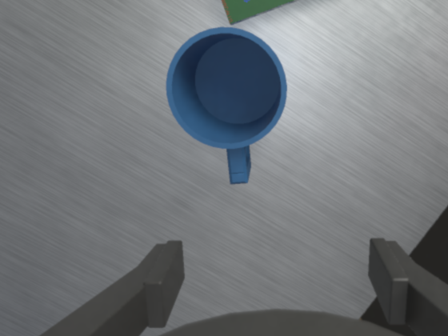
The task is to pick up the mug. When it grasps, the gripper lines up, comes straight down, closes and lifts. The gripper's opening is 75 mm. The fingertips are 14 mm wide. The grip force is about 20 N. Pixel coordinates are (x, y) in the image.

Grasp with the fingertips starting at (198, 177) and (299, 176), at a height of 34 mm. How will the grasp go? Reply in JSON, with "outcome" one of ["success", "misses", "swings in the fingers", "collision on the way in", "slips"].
{"outcome": "success"}
